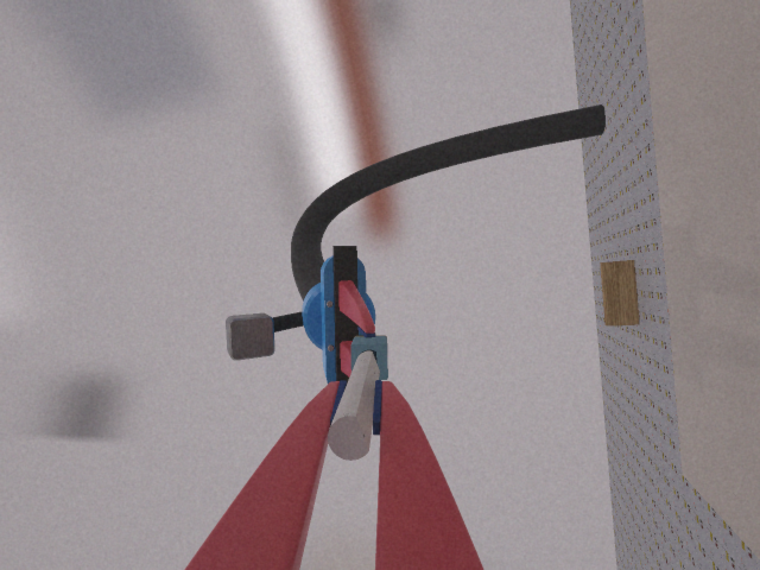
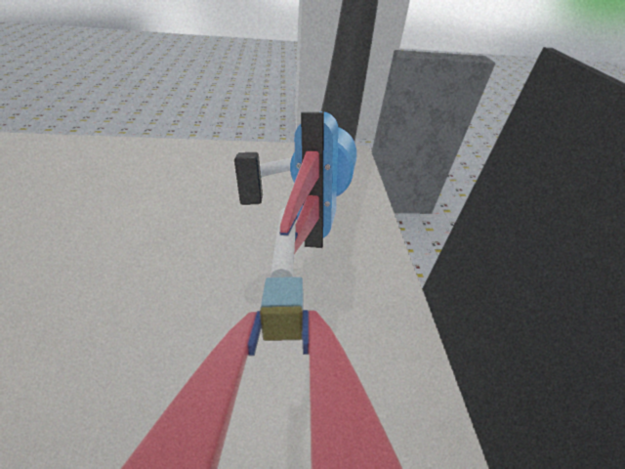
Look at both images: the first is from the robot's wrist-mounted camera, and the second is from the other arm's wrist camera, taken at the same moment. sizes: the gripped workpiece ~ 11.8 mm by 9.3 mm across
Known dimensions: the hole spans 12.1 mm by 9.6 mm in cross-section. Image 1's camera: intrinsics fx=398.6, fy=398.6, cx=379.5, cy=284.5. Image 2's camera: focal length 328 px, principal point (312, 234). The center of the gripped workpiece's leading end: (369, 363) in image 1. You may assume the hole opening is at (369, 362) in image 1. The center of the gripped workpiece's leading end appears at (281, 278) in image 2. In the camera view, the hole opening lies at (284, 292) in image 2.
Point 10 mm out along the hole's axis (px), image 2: (285, 280)
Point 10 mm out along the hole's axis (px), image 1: (368, 367)
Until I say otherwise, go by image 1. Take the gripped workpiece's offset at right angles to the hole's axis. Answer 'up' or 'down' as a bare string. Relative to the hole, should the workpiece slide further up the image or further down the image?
down
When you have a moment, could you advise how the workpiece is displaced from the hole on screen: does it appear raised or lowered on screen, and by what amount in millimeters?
Raised, 2.3 mm
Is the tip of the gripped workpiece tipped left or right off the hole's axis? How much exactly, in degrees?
2° right
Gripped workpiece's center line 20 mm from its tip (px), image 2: (283, 257)
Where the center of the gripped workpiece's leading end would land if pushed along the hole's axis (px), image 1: (369, 357)
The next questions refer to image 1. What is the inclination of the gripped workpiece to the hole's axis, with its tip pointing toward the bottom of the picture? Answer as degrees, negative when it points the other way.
0
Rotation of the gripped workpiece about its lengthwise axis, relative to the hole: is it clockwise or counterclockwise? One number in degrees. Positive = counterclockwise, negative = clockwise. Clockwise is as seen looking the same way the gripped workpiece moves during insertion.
20
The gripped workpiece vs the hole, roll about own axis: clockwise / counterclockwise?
Counterclockwise
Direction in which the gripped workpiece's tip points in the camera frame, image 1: [0.04, -0.05, 1.00]
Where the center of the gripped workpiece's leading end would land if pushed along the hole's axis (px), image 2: (280, 292)
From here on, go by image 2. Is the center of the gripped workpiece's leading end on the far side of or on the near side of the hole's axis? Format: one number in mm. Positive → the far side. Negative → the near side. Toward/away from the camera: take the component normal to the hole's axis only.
0.5
